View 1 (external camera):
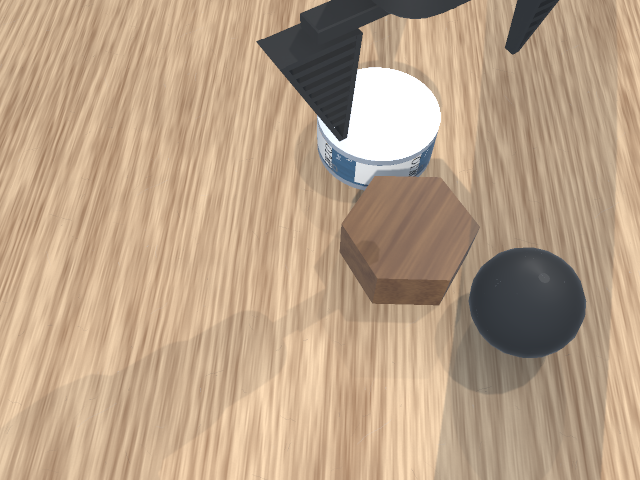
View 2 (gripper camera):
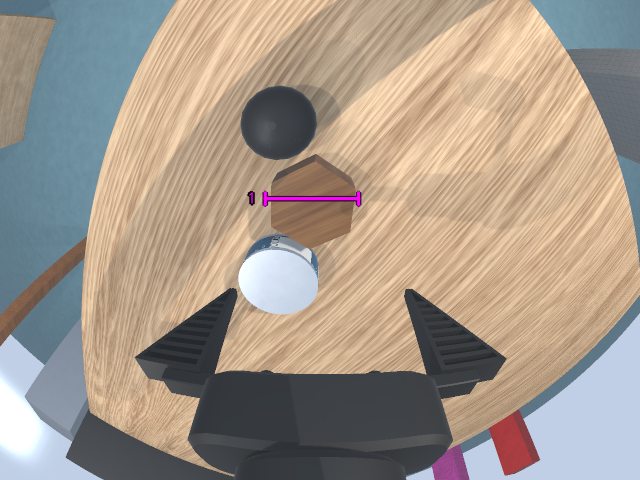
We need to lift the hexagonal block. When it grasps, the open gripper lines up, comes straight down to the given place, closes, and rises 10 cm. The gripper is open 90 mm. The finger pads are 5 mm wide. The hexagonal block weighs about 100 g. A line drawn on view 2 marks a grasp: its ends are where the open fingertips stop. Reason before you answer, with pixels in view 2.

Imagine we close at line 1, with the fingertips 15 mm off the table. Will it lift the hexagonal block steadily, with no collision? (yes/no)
Open fingertips: [265, 198] and [358, 198]
Way in: clear.
The fingers overlap it by 22 mm from their tips.
Width at the pads: 73 mm
Once gripped, the pads press on it head-on.
Weight: about 100 g
Center of mass: [312, 201], 2 mm horizontally from the middle of where it's gripped
The pads can hold that.
Answer: yes
